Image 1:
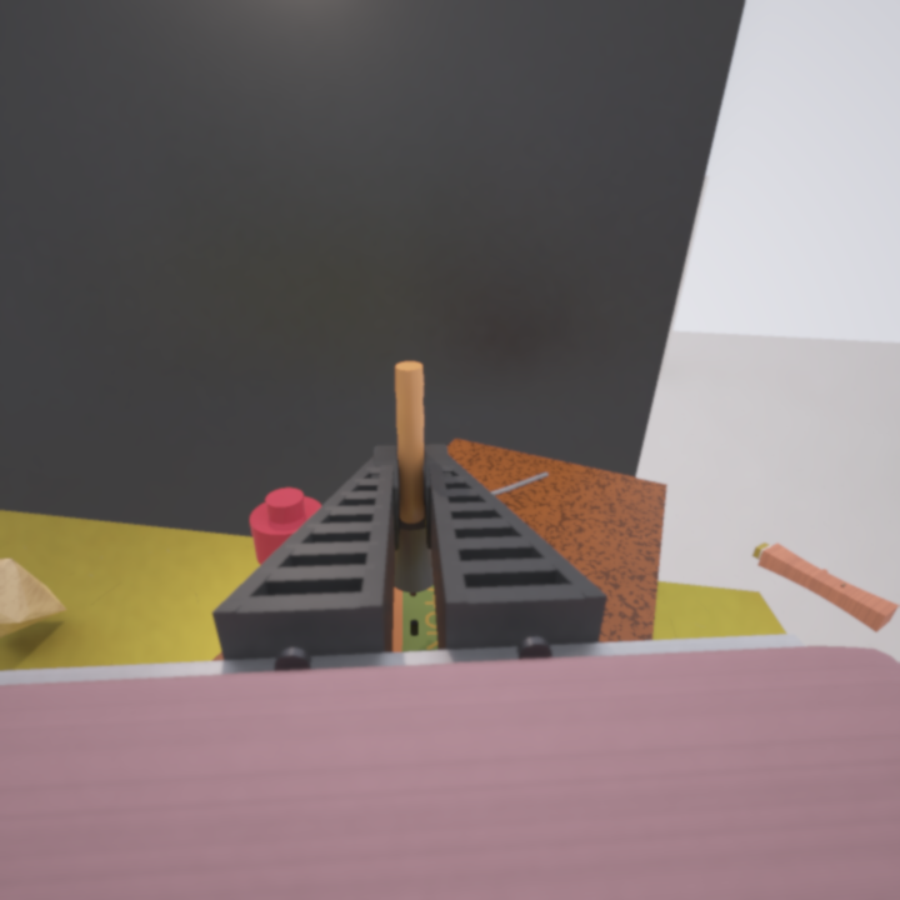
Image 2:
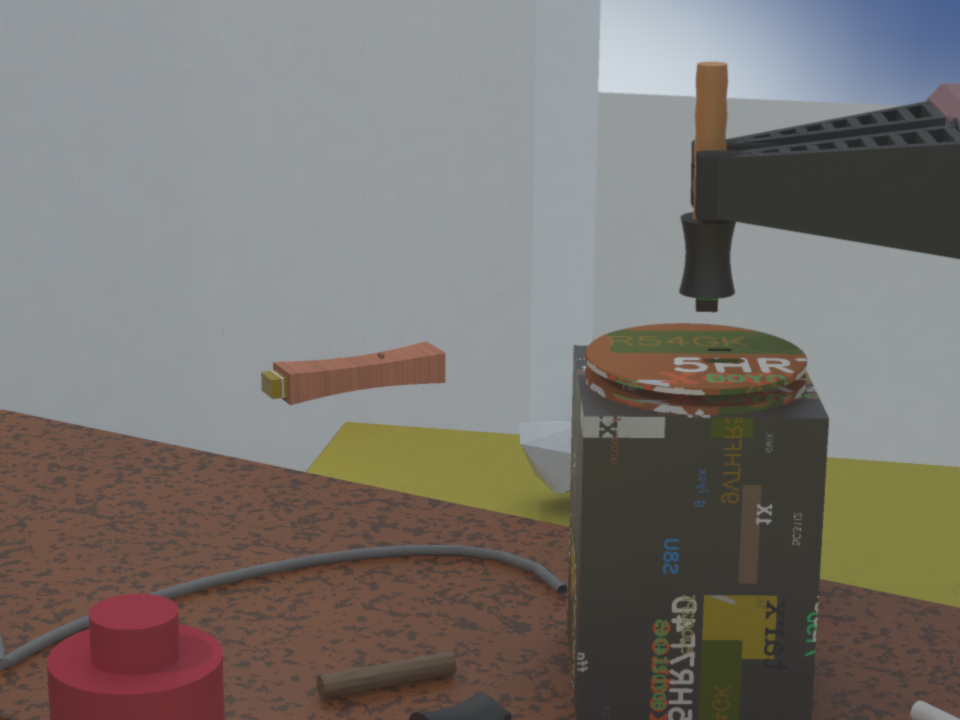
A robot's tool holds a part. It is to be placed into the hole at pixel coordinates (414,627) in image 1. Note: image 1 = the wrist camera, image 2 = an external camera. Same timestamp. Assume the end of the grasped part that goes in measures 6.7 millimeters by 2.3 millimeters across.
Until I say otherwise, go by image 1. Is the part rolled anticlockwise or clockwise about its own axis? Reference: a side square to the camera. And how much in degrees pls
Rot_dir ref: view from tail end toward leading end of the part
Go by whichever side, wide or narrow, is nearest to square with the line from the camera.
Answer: Clockwise, 7°
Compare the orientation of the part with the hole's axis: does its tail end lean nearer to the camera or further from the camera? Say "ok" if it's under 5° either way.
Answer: ok
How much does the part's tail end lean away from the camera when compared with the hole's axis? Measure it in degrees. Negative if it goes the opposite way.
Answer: 1
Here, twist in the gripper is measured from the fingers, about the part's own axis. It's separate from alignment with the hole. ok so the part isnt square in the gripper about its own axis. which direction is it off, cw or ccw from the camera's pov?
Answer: cw
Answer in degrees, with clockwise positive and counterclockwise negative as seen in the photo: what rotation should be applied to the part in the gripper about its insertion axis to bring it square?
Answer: -7°
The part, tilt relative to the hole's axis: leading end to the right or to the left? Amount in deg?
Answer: Right, 1°
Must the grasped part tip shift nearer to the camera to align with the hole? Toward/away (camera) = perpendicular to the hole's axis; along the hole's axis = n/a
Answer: Yes
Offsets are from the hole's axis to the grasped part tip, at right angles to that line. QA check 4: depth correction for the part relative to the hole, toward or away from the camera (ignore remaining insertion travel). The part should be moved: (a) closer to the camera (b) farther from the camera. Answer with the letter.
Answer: a
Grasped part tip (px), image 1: (414, 589)
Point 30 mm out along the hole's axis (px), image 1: (414, 553)
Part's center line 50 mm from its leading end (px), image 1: (410, 450)
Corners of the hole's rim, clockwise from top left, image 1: (410, 619), (418, 619), (418, 636), (410, 636)
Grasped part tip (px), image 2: (706, 311)
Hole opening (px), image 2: (719, 349)
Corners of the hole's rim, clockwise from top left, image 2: (707, 348), (731, 348), (732, 351), (708, 351)
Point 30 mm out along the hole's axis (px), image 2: (724, 252)
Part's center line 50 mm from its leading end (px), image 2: (710, 146)
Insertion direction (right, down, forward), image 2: [-0.01, 0.96, 0.30]
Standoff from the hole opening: 12.0 mm
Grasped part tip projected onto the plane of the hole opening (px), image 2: (705, 349)
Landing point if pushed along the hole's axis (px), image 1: (413, 617)
